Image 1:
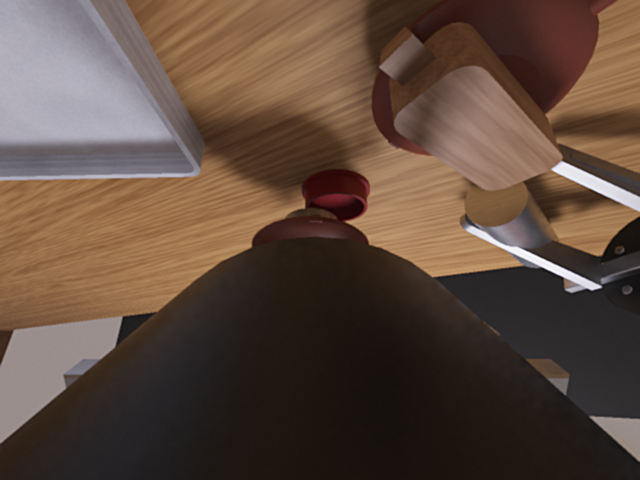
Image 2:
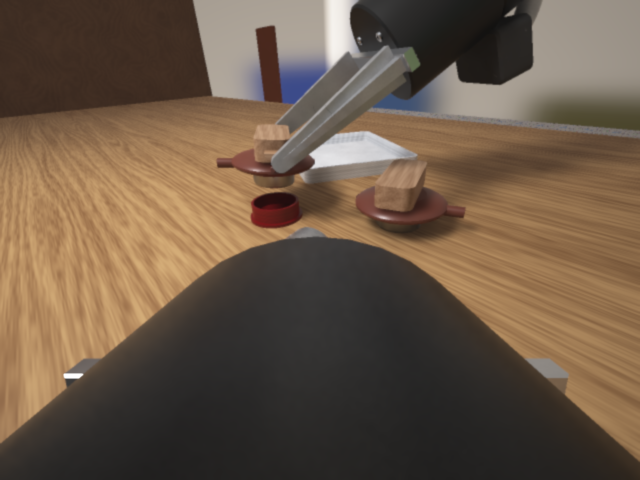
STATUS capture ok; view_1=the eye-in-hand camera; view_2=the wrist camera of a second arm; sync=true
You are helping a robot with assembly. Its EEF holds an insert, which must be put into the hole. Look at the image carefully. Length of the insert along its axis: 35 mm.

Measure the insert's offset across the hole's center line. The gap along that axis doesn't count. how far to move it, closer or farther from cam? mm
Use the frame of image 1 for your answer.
farther, 2.2 mm
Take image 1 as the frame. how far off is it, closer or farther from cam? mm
closer, 2.2 mm
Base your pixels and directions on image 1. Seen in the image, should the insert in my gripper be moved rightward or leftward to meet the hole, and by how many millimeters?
Rightward, 13.3 mm
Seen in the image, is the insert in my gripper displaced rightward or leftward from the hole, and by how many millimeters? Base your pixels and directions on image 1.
Leftward, 13.3 mm
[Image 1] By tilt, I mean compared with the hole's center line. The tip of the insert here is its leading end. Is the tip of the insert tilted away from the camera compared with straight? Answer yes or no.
yes
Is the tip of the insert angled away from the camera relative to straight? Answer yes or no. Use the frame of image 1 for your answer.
yes
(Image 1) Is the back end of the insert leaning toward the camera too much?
Yes
